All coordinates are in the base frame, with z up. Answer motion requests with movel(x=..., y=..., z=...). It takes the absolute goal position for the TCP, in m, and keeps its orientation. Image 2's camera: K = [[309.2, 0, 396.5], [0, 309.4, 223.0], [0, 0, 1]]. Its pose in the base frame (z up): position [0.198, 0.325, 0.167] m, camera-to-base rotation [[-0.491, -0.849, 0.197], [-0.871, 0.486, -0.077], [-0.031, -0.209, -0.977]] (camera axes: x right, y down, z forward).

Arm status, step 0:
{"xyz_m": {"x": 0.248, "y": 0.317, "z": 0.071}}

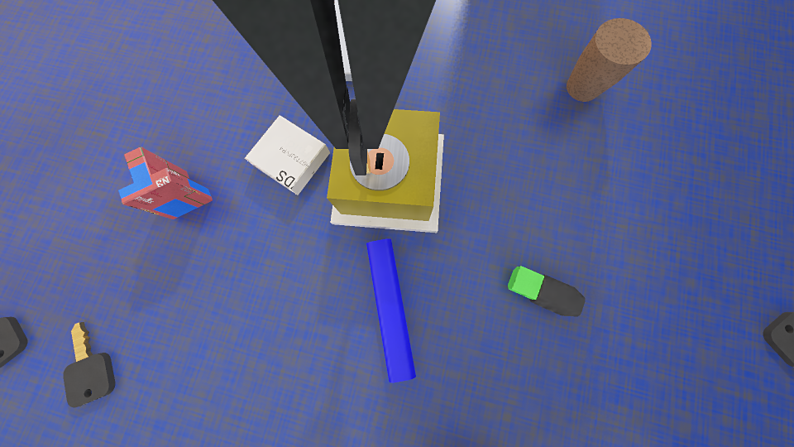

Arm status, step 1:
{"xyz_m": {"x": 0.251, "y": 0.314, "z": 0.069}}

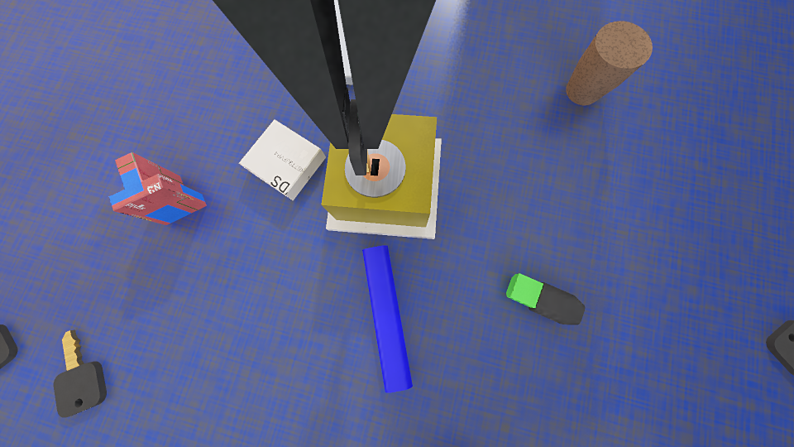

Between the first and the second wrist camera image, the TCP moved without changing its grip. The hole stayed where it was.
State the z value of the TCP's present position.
0.069
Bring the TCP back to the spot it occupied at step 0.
movel(x=0.248, y=0.317, z=0.071)
